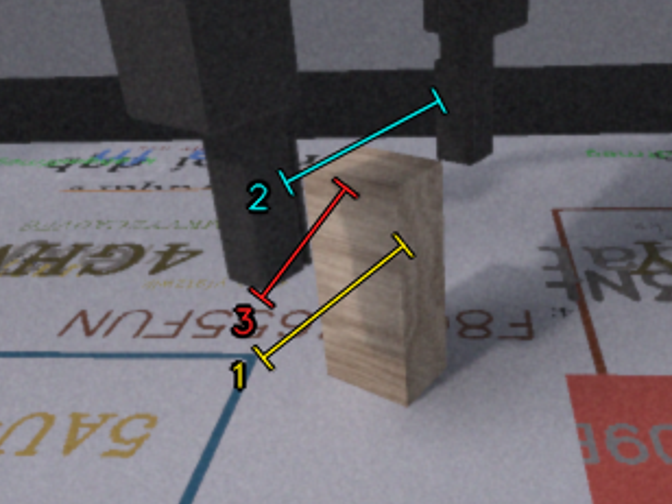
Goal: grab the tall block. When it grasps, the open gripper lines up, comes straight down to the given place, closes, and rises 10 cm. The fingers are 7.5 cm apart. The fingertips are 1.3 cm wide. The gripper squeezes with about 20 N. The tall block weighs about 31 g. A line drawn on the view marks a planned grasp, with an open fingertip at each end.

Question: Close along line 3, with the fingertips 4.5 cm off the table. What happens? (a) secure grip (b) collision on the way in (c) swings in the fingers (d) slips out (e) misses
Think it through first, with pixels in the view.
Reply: Open fingertips: (261, 297) and (345, 188)
Way in: clear.
The fingers overlap it by 2.6 cm from their tips.
They meet a corner or a slope.
That's too steep for friction to hold.
Answer: d
